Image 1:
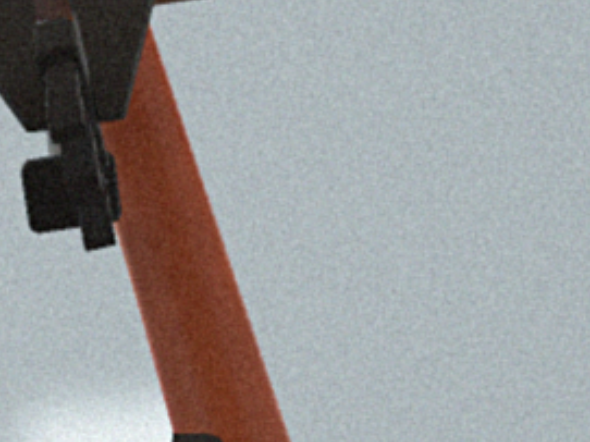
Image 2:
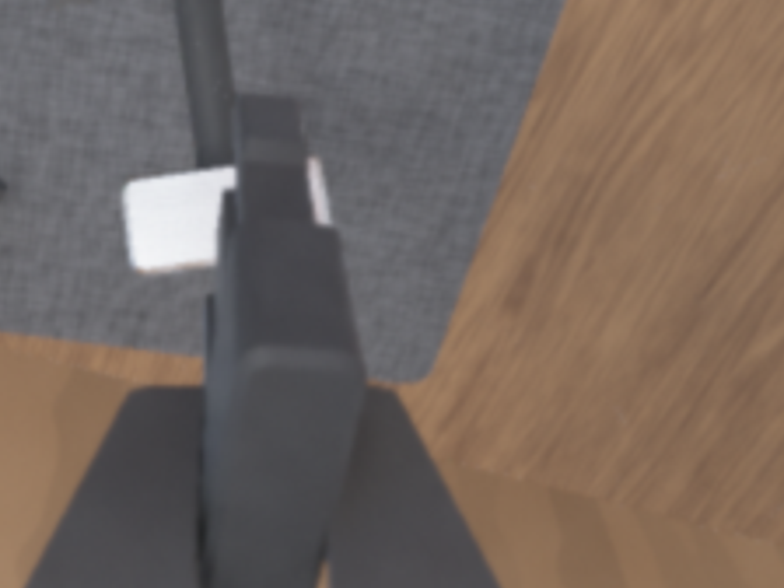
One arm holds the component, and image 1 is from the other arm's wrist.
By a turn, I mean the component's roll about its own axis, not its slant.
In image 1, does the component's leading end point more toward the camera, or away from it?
Toward
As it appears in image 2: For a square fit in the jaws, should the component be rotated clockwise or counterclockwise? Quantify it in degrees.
Counterclockwise, 8°
